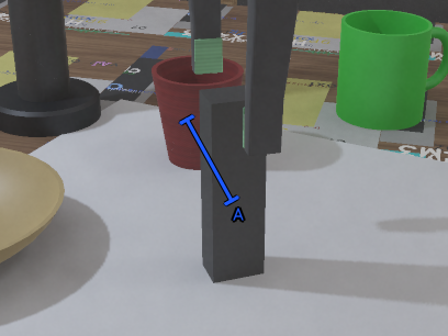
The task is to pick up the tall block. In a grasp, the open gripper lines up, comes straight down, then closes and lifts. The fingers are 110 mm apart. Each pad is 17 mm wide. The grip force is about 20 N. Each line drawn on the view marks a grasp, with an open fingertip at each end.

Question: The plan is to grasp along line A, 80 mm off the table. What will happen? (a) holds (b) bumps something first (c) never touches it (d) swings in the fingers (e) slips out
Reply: a
